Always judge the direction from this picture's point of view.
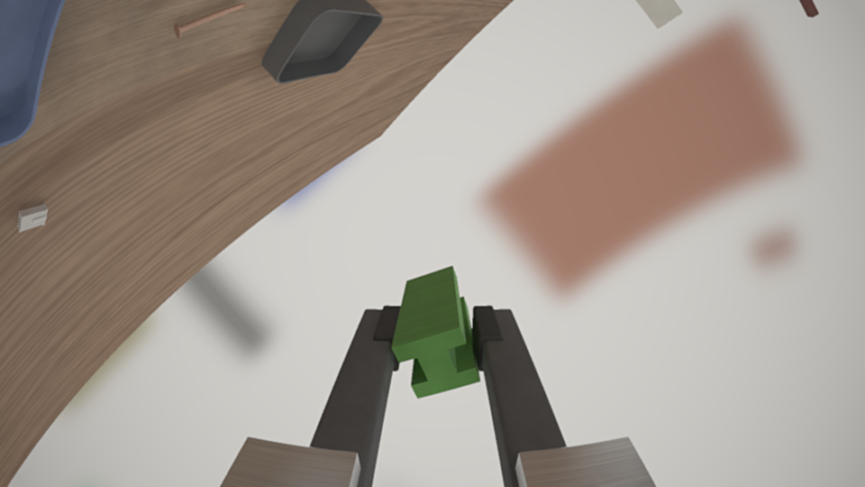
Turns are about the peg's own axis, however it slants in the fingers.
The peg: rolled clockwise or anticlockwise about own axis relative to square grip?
anticlockwise
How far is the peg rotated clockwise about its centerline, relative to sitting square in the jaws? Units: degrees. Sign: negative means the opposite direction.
-20
